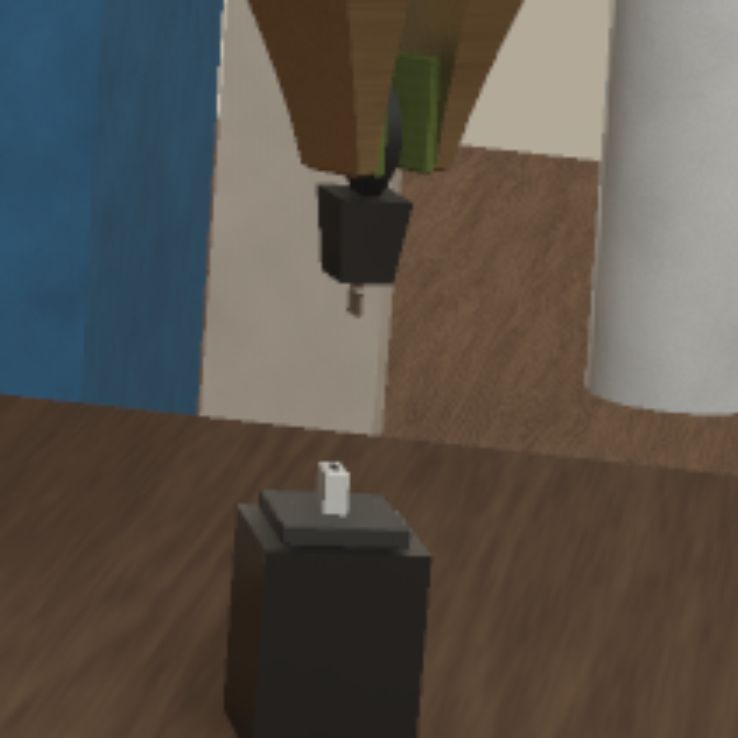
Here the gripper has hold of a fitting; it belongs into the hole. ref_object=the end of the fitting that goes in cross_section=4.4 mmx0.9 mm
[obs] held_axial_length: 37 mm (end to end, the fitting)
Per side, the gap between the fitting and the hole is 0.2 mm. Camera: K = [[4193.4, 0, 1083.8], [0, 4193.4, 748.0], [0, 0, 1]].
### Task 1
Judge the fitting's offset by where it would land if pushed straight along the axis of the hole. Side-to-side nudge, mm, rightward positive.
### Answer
-1.3 mm
